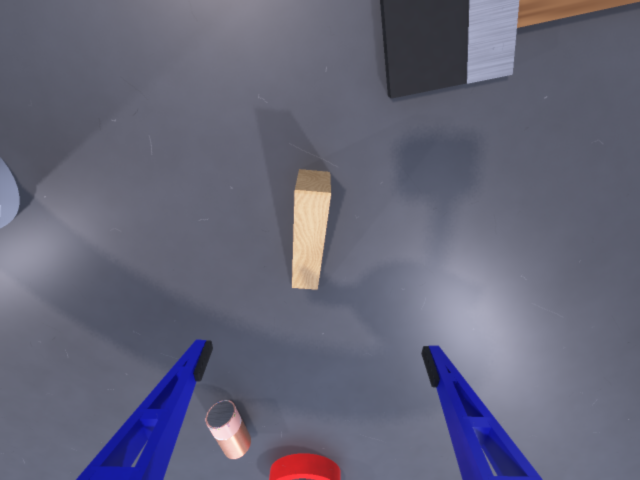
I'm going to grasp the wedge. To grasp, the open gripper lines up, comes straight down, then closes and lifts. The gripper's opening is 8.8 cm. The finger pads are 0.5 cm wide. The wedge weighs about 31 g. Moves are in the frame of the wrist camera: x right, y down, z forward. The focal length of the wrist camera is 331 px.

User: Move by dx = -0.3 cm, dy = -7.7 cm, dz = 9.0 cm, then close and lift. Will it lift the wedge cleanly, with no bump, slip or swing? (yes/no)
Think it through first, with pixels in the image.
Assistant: Open fingertips: [250, 191] and [377, 194]
Their height above the table: 1.7 cm
Way in: clear.
The fingers overlap it by 2.1 cm from their tips.
Width at the pads: 2.2 cm
Once gripped, the pads press on it head-on.
Weight: about 31 g
Center of mass: [310, 225], 2.7 cm horizontally from the middle of where it's gripped
The pads can hold that.
Answer: yes

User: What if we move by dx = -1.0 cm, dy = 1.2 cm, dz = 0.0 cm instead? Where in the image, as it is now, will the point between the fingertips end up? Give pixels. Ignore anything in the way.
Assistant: [292, 375]

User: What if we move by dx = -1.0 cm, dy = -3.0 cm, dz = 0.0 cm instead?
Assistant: [292, 275]

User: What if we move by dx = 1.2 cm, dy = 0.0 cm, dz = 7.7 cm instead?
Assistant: [336, 308]

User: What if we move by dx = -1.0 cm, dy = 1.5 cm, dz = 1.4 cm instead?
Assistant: [296, 370]

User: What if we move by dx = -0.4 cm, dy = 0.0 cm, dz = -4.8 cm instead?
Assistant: [300, 402]

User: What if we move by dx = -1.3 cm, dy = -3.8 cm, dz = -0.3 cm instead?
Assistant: [285, 257]

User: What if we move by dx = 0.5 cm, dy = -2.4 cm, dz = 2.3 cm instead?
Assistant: [327, 282]

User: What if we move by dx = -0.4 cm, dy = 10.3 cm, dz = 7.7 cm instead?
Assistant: [311, 466]
